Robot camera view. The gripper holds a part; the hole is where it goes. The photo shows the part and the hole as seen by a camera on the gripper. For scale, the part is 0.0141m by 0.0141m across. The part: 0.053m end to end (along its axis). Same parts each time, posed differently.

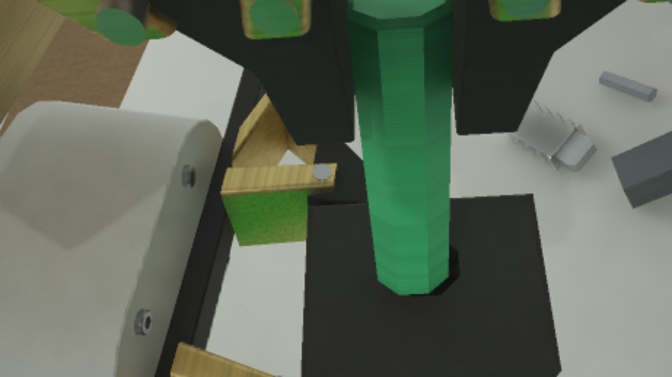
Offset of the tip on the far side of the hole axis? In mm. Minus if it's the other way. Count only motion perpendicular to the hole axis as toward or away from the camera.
-3.2
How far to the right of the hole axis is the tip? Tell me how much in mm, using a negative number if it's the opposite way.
-2.6
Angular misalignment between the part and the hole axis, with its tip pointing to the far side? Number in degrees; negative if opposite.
-17
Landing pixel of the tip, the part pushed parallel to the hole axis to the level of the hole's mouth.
(412, 278)
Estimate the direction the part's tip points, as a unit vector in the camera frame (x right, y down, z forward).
[0.07, 0.66, 0.75]
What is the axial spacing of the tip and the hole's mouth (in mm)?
3.4 mm

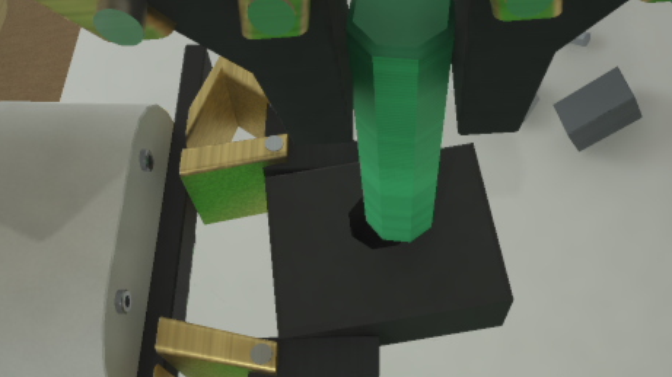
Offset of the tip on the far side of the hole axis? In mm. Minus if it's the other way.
-2.1
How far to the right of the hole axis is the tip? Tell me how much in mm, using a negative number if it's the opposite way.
4.4
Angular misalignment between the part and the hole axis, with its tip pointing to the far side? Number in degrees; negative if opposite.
0
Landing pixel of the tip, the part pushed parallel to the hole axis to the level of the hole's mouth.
(400, 225)
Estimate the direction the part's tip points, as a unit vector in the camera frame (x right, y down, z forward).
[0.02, 0.37, 0.93]
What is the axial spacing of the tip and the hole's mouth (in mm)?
5.3 mm

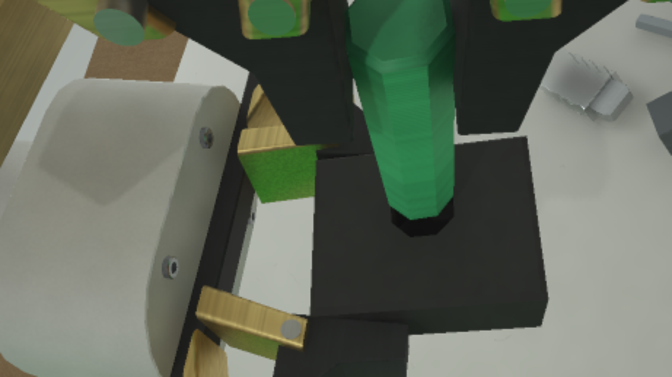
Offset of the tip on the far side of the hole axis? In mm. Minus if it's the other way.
1.5
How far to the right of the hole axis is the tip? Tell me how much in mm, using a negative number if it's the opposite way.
0.4
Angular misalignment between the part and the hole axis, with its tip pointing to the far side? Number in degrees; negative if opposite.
8
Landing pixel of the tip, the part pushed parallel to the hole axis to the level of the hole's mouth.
(422, 202)
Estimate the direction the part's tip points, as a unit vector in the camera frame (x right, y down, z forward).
[0.12, 0.24, 0.96]
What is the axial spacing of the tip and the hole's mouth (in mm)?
5.3 mm

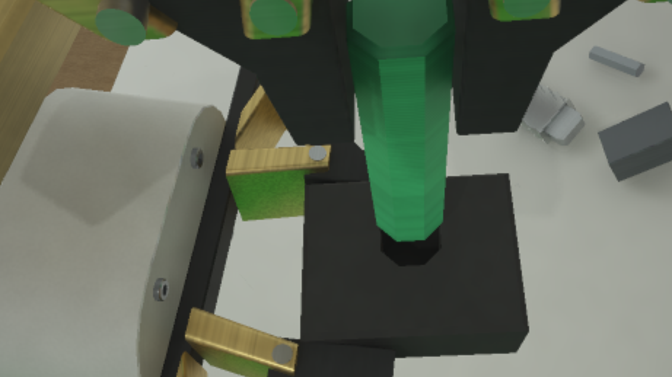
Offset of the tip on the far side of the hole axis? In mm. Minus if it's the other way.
0.0
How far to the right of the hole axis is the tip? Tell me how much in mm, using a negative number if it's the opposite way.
0.0
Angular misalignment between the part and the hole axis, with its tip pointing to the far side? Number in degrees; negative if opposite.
0
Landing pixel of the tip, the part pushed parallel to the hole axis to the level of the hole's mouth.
(410, 238)
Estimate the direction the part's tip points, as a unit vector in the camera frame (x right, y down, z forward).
[0.07, 0.37, 0.93]
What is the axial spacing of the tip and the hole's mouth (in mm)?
11.7 mm

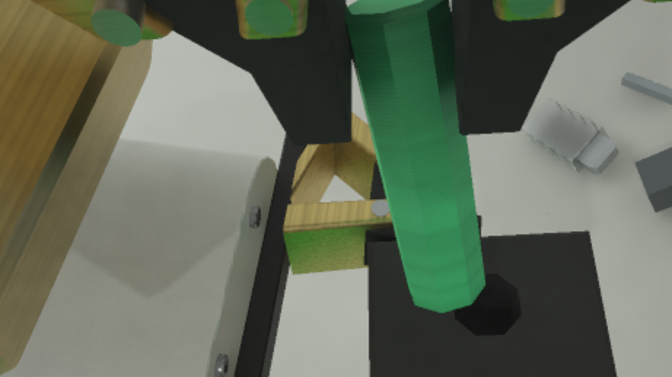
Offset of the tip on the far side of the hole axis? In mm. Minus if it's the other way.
-3.9
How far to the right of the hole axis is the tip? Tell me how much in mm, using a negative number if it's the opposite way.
-8.6
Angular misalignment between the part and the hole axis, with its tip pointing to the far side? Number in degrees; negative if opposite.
-24
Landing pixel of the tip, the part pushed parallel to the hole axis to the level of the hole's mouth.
(444, 312)
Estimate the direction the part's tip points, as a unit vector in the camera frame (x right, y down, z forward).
[0.21, 0.75, 0.63]
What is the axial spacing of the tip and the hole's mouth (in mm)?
13.1 mm

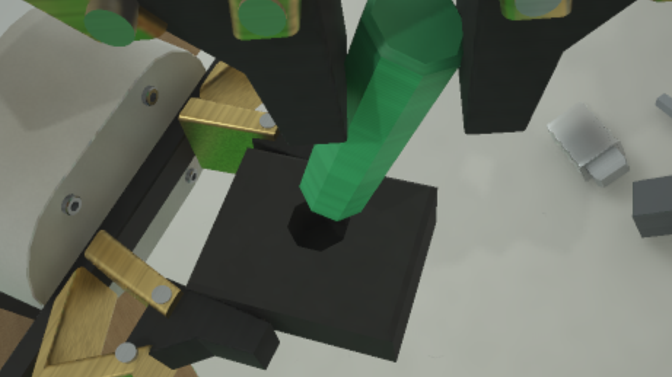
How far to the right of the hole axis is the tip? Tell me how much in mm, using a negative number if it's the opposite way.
5.6
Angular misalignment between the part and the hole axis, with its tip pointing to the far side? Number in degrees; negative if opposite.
13
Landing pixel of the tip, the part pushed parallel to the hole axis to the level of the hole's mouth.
(342, 221)
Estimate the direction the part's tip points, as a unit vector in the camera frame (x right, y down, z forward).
[-0.29, 0.25, 0.92]
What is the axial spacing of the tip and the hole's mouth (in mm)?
14.5 mm

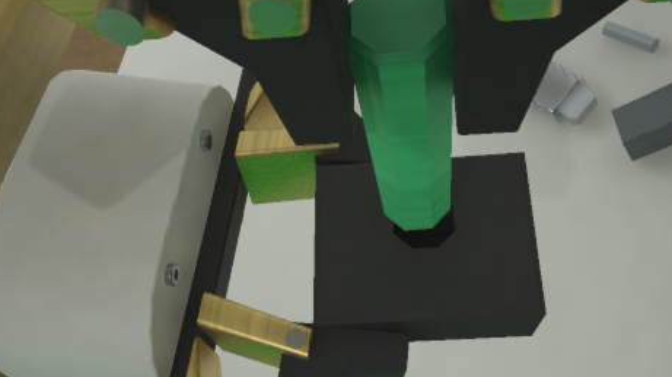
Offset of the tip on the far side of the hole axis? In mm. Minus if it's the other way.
0.3
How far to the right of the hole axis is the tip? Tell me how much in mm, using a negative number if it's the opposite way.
-1.5
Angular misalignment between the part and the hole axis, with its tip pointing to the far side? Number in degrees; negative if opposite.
2
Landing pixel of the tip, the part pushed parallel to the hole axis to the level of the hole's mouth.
(417, 219)
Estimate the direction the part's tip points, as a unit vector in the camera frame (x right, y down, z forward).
[0.10, 0.31, 0.95]
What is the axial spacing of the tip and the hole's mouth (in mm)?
8.3 mm

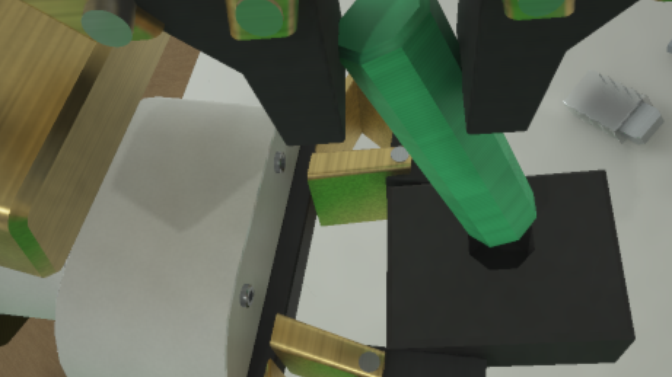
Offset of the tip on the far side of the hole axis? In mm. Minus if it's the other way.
-0.1
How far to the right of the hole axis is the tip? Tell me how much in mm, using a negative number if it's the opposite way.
0.0
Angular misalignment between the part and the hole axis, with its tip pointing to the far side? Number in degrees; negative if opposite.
-1
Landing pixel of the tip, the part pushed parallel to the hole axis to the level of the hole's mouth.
(500, 240)
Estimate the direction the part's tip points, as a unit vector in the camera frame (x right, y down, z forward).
[0.48, 0.40, 0.78]
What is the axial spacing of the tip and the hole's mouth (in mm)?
10.7 mm
